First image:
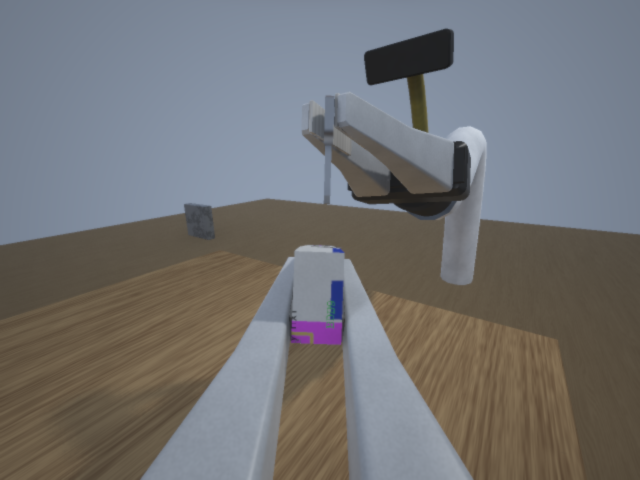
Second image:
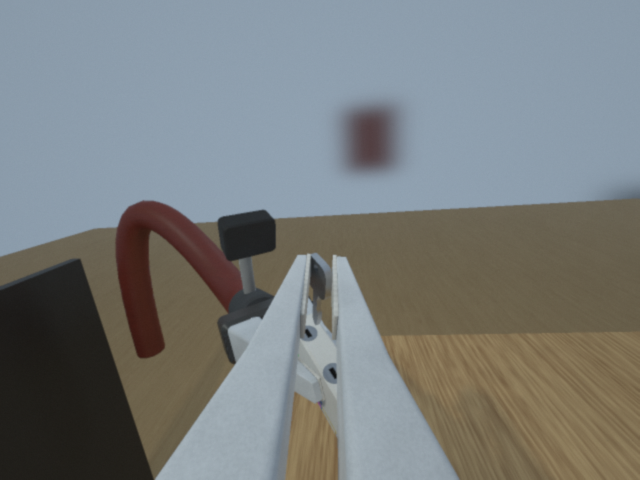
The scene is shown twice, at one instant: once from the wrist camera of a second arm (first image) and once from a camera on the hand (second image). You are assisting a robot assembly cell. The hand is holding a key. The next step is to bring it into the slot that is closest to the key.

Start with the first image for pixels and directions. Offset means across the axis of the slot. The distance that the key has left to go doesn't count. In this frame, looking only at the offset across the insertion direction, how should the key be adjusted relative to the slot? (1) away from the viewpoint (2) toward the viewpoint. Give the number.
2
